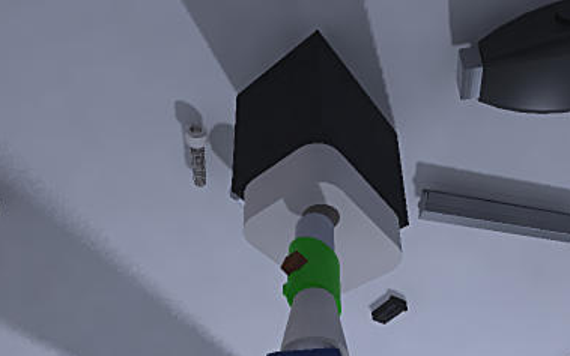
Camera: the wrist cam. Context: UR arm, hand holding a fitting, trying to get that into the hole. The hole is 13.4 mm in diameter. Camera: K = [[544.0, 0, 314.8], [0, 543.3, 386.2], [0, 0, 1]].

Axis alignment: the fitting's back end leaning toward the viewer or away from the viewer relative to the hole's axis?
toward
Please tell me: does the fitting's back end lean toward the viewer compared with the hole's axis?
yes
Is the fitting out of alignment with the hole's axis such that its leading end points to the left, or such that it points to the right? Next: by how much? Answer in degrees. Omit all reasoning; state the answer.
1 degree right
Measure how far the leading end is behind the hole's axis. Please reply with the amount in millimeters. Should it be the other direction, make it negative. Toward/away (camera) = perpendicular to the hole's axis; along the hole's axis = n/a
+0.1
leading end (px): (314, 228)
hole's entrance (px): (320, 218)
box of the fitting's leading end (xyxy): [296, 212, 332, 243]
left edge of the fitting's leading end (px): (296, 229)
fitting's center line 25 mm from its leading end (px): (314, 277)
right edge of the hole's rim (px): (339, 217)
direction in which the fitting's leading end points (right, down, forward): [0.00, -0.79, 0.61]
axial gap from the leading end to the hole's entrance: 4.4 mm
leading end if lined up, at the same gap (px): (320, 228)
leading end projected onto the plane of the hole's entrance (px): (314, 218)
